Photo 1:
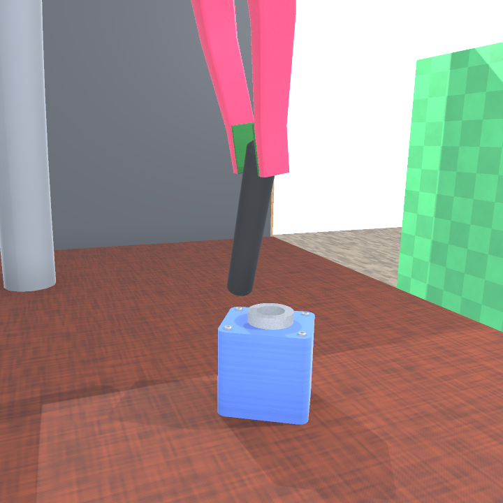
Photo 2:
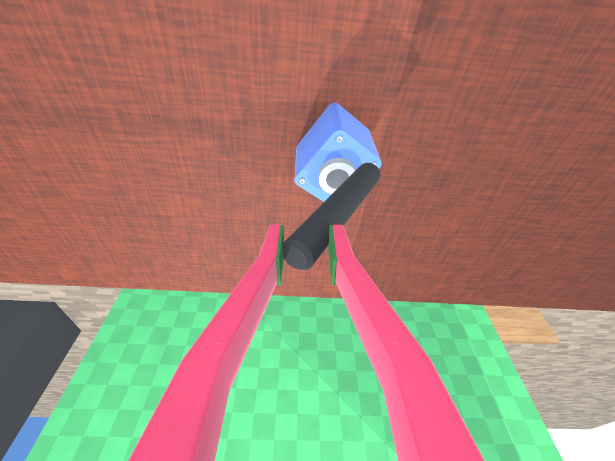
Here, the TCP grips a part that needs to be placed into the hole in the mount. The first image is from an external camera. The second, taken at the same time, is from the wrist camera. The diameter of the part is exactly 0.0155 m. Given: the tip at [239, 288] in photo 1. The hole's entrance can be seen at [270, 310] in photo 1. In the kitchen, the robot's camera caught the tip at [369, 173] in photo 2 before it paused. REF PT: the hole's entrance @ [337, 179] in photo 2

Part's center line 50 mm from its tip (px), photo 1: [250, 223]
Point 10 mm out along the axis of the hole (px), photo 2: [338, 187]
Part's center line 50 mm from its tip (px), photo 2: [339, 207]
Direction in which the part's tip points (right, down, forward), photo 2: [0.48, -0.50, 0.72]
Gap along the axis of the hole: 0.90 cm
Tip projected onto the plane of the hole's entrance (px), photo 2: [367, 166]
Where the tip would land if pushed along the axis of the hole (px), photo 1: [239, 303]
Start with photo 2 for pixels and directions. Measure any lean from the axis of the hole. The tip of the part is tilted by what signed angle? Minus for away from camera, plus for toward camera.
-16°
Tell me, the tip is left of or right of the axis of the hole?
Right
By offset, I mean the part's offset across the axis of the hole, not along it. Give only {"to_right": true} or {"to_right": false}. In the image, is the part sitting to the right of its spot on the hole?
{"to_right": true}
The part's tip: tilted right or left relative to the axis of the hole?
Right
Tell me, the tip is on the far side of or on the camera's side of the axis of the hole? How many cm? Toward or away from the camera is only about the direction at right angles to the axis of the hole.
Camera's side, 0.46 cm
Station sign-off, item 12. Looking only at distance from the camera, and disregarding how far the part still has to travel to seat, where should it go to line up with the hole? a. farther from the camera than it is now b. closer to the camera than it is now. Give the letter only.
a
